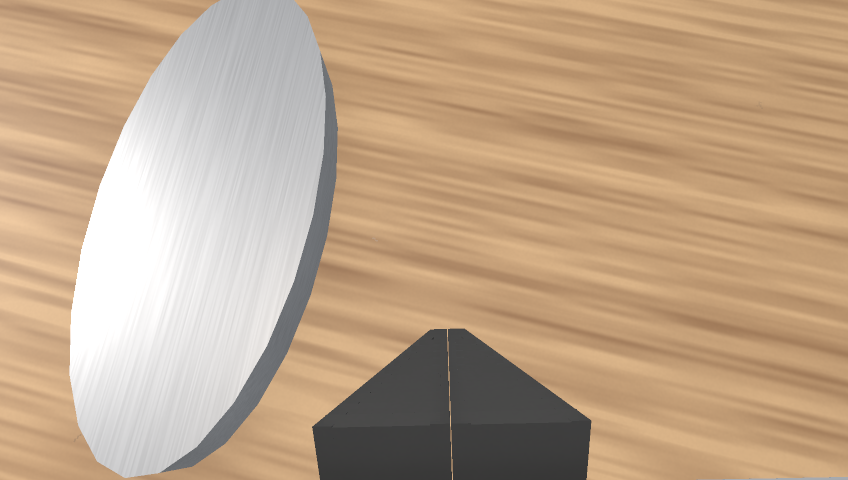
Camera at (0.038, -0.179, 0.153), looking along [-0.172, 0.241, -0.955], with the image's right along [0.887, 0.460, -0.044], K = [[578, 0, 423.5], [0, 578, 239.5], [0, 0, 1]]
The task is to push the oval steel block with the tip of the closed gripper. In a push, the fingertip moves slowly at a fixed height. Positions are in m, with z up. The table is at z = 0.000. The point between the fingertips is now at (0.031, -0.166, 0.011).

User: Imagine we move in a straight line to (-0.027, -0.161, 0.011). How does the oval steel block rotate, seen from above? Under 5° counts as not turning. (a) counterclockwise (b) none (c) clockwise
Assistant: b

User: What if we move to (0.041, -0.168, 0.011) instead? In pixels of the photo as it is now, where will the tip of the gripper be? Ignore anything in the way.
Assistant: (482, 380)

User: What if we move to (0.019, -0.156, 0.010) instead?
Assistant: (423, 296)

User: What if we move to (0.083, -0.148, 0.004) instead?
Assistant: (668, 388)

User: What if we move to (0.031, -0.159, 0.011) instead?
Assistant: (461, 327)
